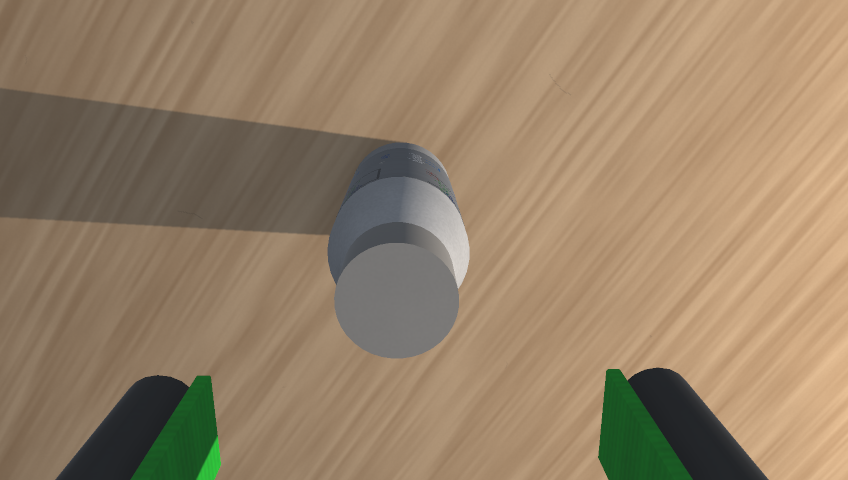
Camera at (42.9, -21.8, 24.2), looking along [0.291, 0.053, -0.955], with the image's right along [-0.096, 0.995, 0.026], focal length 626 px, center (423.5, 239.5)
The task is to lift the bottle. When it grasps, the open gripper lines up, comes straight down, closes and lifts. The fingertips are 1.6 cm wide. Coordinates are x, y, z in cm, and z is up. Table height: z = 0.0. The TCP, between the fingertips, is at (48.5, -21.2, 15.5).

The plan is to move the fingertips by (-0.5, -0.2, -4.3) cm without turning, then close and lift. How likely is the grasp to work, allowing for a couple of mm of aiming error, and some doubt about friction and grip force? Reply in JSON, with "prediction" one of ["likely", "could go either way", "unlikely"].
{"prediction": "could go either way"}

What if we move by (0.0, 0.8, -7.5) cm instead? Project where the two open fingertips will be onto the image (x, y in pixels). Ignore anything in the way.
(328, 265) and (550, 262)

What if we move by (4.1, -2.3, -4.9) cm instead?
(180, 446) and (425, 441)

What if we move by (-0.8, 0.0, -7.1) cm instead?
(295, 239) and (526, 237)

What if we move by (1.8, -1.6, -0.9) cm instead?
(143, 469) and (483, 462)

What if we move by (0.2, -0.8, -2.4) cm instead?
(211, 358) and (523, 353)

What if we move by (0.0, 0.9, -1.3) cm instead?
(287, 381) and (626, 376)
